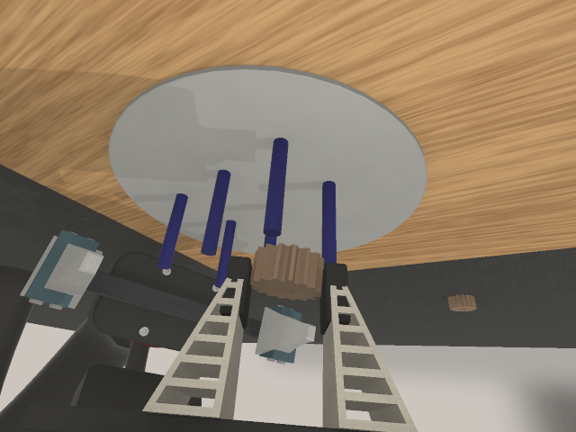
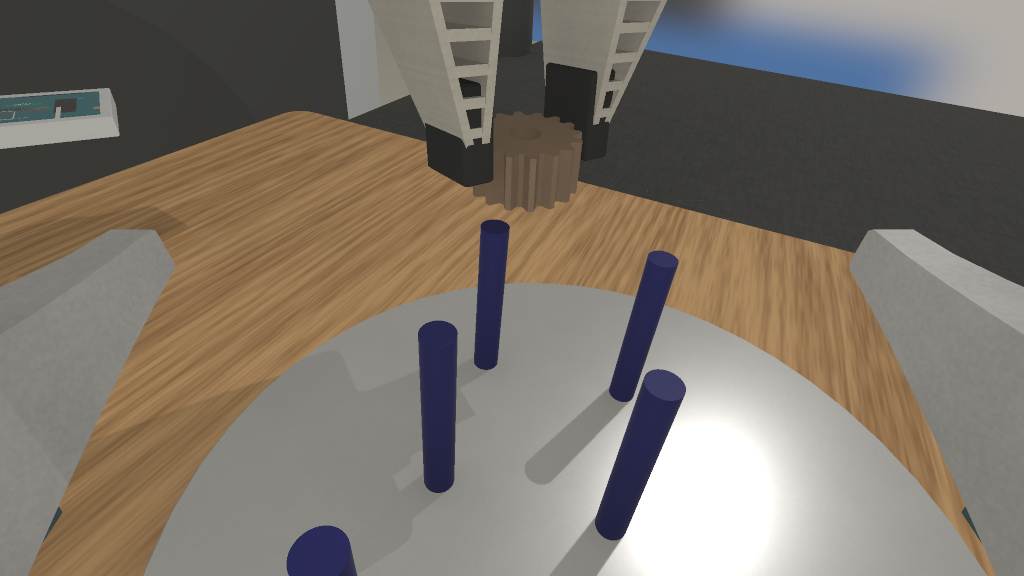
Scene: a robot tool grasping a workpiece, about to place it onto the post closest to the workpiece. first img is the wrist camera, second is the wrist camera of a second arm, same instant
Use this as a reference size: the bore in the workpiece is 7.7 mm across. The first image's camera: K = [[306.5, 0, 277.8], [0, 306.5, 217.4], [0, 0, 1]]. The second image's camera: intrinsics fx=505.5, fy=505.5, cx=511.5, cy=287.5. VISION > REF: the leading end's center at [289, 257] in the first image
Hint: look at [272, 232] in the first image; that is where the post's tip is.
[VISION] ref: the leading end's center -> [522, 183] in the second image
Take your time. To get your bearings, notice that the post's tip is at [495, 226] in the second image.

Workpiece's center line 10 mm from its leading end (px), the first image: [286, 282]
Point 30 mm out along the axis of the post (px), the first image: [264, 309]
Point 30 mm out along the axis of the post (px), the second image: [503, 104]
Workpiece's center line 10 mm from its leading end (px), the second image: [524, 144]
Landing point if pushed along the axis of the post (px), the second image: [519, 219]
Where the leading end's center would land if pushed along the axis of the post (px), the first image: [291, 234]

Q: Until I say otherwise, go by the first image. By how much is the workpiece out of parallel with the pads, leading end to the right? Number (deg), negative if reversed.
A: +5

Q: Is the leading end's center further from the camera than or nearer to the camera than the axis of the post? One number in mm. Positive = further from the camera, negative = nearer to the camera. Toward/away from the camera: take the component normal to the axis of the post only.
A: -0.4

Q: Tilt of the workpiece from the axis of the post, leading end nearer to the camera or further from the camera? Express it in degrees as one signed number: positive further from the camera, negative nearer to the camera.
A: -1

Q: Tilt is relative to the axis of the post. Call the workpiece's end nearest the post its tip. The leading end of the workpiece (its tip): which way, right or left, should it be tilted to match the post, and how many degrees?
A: Left, 4°

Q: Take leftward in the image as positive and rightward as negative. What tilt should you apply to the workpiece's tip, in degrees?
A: 4°

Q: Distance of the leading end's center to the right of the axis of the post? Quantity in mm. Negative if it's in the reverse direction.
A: +7.6

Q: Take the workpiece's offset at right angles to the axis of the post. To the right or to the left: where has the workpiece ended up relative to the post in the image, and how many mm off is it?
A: To the right, 7.6 mm

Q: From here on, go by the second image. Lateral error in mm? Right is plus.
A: 5.9 mm

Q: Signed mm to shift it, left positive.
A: 5.9 mm
